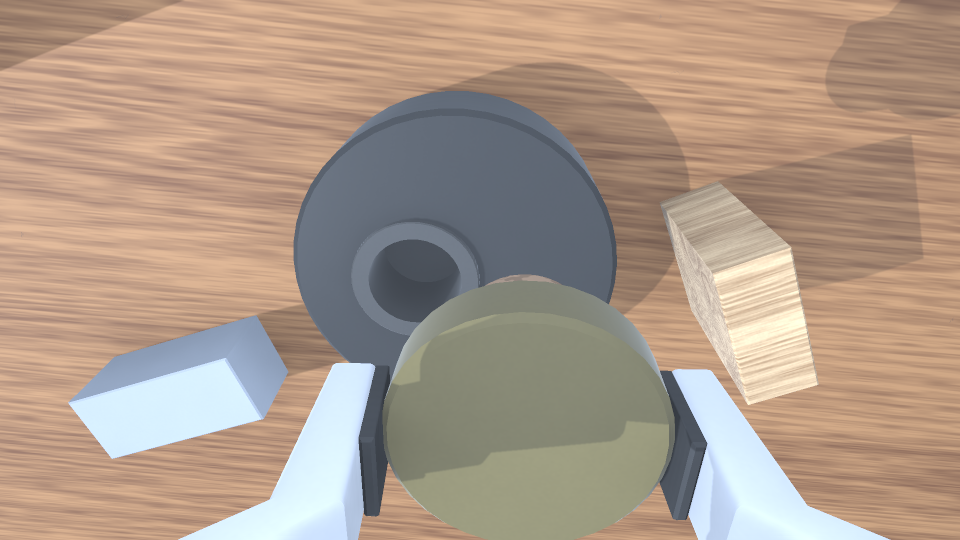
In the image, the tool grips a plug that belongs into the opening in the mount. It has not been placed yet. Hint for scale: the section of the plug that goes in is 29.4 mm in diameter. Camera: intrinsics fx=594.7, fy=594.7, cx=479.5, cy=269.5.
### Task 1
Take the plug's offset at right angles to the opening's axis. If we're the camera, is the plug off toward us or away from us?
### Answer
toward us
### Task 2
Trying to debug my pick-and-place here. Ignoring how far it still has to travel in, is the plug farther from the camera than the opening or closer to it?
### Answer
Closer
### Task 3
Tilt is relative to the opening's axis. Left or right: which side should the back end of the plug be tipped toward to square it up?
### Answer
Right
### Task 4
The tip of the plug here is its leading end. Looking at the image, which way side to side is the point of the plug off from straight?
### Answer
Right
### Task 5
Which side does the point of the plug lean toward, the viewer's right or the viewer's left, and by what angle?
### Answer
The viewer's right, 2.4°
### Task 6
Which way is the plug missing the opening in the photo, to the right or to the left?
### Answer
It's missing it to the right.
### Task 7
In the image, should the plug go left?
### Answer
Yes
